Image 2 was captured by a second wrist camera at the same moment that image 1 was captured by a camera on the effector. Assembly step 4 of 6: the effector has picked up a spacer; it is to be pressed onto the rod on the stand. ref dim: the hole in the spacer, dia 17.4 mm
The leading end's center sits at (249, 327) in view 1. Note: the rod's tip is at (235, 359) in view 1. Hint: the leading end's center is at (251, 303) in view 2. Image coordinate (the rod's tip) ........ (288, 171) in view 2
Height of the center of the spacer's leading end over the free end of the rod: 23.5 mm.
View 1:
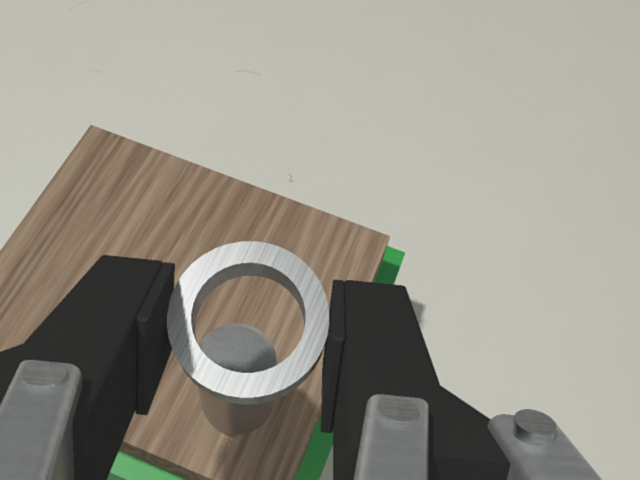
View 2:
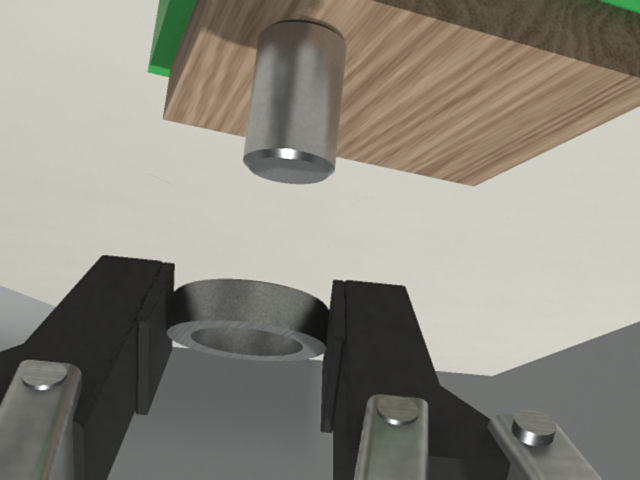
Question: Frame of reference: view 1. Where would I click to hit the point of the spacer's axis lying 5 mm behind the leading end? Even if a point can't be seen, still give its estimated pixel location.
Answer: (248, 318)
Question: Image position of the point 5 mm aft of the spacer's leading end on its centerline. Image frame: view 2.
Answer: (247, 334)
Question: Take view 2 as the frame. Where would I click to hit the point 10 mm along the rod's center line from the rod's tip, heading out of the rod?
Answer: (282, 228)
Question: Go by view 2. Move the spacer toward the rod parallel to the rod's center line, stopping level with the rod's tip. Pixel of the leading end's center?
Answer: (268, 163)
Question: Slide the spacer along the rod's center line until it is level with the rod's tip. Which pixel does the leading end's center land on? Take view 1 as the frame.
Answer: (250, 377)
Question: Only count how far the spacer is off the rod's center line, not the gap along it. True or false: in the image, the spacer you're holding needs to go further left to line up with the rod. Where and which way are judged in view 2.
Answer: False
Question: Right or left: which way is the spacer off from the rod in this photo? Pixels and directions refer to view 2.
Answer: It's off to the left.
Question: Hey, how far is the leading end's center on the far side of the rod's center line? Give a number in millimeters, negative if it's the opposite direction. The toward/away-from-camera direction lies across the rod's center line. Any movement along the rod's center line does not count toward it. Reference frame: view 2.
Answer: -3.0
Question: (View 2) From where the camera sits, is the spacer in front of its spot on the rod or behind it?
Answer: in front
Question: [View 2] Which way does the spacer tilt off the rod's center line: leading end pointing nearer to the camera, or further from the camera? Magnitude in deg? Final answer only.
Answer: further, 8°
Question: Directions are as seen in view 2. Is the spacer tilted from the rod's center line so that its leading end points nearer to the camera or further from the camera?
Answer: further
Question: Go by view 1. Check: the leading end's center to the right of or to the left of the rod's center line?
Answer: right
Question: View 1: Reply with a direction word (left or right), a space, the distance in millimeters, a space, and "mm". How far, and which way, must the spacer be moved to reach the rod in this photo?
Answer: left 2.8 mm
